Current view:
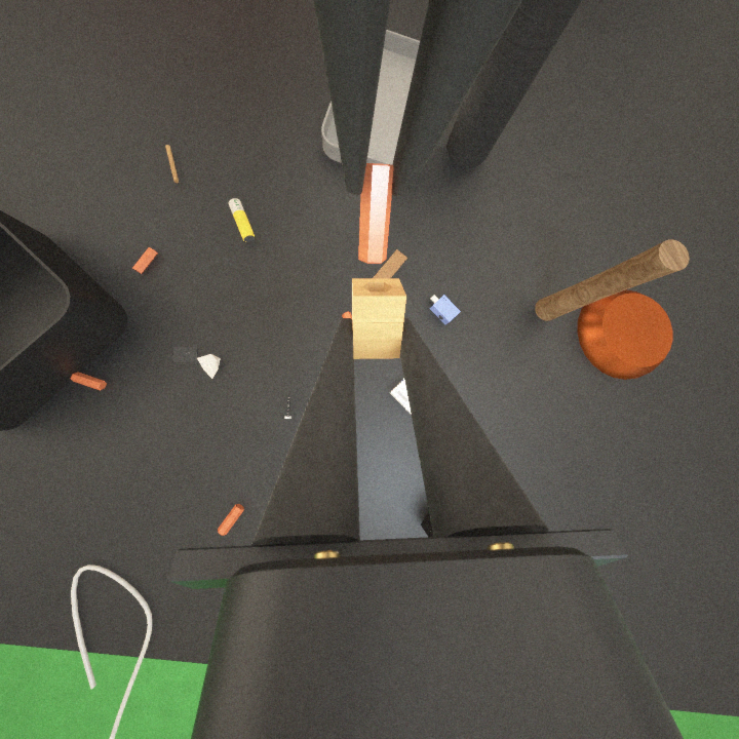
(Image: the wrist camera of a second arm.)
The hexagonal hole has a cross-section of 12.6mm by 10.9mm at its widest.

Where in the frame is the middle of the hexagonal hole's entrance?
(377, 286)
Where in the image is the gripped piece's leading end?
(372, 260)
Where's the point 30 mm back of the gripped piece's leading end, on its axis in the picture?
(378, 166)
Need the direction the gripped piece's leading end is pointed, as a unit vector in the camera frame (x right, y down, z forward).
[-0.04, 0.84, 0.55]
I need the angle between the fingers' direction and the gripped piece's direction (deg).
37°
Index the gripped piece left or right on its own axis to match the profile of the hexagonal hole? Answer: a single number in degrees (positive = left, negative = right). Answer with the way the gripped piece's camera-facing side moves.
6
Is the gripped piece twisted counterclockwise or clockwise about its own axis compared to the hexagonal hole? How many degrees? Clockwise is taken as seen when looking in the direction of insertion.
counterclockwise, 6°
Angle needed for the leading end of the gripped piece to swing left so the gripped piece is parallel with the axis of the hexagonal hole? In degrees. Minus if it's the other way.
-1
